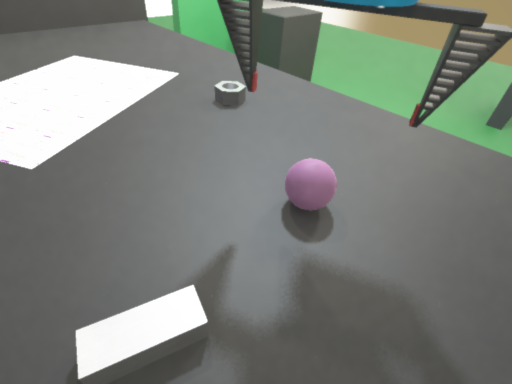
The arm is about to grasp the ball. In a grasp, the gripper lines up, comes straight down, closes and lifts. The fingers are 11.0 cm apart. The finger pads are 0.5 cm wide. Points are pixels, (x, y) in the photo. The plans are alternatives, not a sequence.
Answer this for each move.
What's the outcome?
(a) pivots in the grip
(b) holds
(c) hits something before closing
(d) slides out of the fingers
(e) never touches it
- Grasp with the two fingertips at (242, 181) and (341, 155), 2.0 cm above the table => e
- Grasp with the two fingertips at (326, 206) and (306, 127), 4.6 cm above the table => e
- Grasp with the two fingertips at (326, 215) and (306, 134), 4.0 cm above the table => d
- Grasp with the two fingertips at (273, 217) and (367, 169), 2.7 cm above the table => d
